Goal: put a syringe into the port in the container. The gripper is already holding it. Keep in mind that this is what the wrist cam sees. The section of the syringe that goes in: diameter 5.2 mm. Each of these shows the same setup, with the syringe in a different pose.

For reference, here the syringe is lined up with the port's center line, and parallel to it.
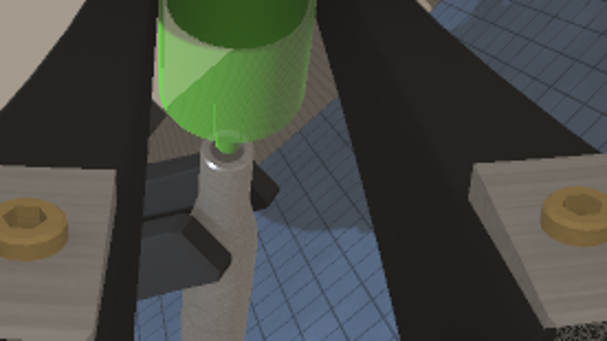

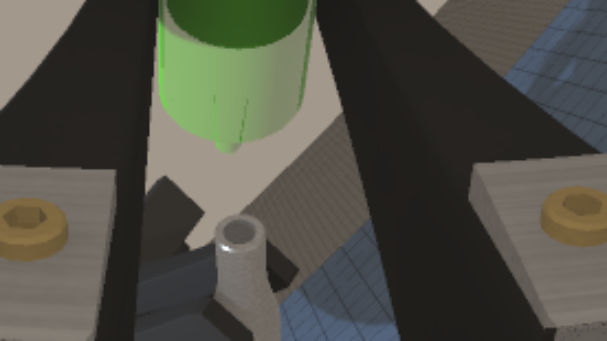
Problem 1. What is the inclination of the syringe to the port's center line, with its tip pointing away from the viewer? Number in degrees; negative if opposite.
7
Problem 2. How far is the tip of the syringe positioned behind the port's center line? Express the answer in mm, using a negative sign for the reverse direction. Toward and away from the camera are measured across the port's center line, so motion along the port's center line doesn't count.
3.7
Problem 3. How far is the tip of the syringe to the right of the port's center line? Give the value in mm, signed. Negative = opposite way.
-0.9
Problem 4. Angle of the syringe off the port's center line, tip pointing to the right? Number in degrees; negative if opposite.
-5

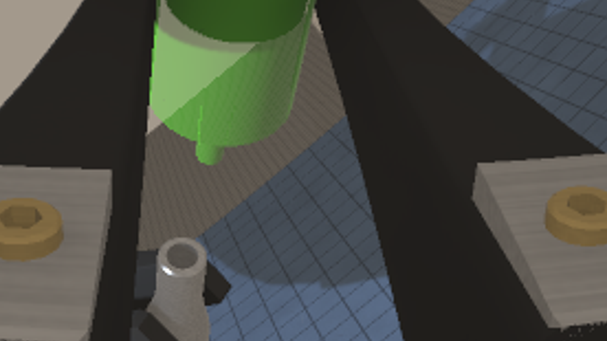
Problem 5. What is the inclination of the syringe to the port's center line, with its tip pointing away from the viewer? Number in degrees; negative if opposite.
-3
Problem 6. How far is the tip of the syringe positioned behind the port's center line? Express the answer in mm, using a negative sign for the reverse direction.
2.4
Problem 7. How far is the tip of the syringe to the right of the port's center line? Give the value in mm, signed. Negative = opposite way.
2.9
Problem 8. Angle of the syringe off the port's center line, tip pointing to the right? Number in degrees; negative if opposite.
-3

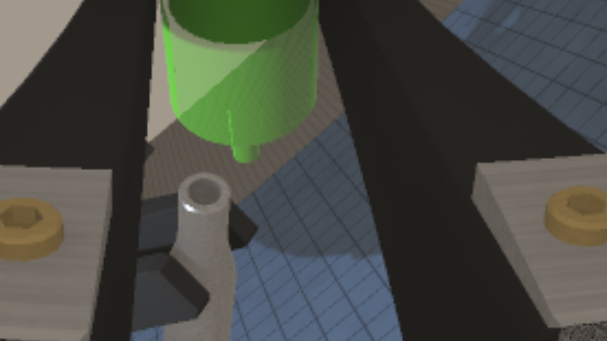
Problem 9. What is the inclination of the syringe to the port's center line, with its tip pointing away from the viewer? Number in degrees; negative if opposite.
-2
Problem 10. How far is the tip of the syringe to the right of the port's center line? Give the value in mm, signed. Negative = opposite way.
6.3
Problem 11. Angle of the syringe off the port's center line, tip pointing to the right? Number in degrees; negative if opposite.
5
